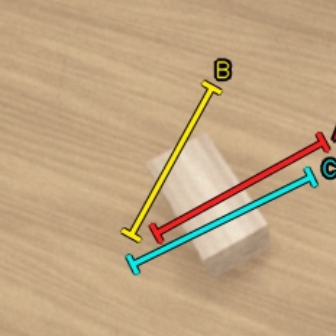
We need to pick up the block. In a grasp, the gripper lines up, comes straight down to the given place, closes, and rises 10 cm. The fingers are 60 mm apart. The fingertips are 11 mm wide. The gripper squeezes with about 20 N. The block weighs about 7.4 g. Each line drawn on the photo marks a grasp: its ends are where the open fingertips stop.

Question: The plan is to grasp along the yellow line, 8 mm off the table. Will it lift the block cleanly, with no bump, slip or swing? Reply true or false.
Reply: false
